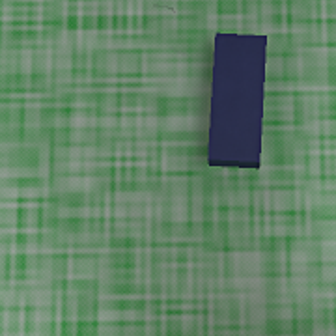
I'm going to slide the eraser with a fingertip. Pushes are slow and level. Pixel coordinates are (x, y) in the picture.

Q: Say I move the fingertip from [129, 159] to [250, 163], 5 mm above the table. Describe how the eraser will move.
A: It slides, and turns counterclockwise by about 40° (seen from above).

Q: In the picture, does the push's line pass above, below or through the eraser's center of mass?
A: Below it

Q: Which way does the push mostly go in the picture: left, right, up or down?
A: right
